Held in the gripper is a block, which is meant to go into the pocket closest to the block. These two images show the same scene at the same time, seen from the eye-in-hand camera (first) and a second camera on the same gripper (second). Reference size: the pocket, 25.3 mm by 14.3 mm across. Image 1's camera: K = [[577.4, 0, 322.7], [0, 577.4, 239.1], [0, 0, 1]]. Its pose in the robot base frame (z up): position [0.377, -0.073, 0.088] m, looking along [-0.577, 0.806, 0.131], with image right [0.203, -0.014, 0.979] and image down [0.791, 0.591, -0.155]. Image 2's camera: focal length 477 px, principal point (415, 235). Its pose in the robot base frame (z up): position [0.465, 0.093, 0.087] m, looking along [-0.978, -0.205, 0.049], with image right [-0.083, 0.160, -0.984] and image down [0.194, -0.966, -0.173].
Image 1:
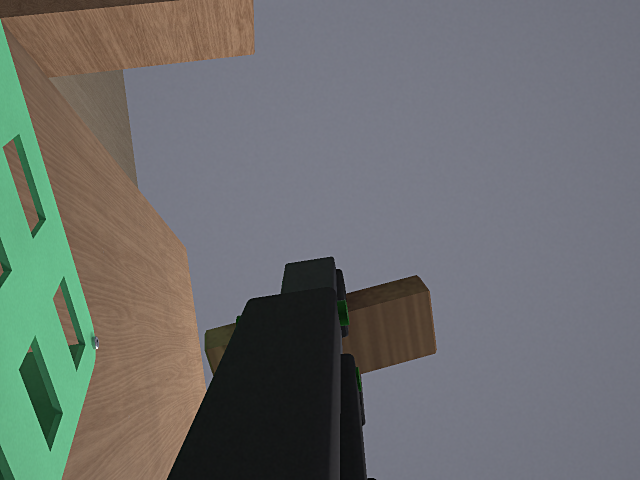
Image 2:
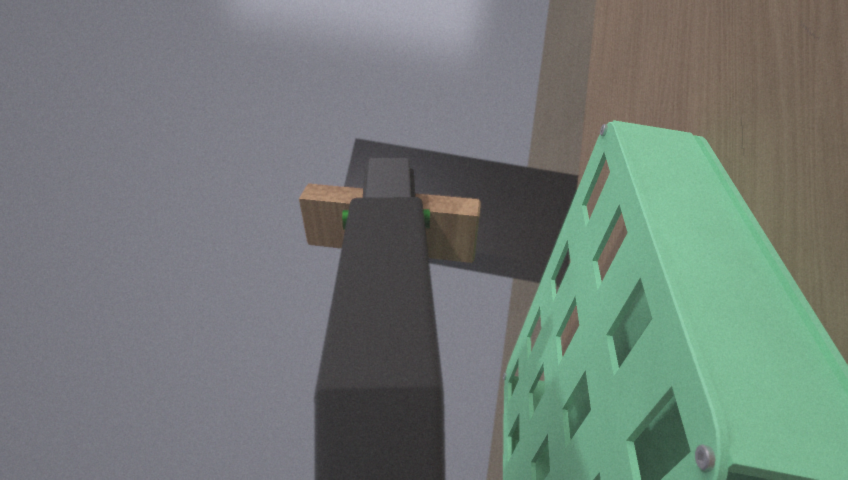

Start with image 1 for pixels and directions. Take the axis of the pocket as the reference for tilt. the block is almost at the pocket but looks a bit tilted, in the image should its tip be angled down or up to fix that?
its tip should be angled up.
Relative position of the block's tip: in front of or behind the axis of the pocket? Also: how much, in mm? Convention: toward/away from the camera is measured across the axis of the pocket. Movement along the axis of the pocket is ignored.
3.0 mm in front
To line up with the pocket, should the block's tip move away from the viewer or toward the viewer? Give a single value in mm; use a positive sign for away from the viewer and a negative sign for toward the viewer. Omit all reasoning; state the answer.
3.0
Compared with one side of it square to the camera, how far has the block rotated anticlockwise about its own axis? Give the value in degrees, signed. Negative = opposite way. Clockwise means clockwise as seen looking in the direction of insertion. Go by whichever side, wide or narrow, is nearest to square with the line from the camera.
36
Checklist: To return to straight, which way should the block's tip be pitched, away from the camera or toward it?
The tip should be pitched 3° toward the camera.
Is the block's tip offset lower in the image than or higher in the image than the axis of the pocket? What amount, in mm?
2.4 mm lower
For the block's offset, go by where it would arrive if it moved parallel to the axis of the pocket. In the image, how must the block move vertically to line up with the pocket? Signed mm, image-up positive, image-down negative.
+2.4 mm
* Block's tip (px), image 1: (214, 371)
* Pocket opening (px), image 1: (42, 393)
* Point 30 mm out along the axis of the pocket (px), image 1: (165, 371)
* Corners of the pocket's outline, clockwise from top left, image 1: (35, 335), (63, 413), (50, 452), (18, 369)
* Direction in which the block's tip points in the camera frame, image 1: [-0.97, 0.24, -0.09]
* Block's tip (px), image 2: (477, 232)
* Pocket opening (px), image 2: (608, 247)
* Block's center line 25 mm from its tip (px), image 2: (400, 224)
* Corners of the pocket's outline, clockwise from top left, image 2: (619, 203), (627, 232), (597, 290), (592, 260)
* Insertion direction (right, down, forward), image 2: [0.98, 0.17, -0.05]
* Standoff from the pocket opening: 42.5 mm
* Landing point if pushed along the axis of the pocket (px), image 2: (610, 255)
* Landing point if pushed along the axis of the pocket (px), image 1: (39, 403)
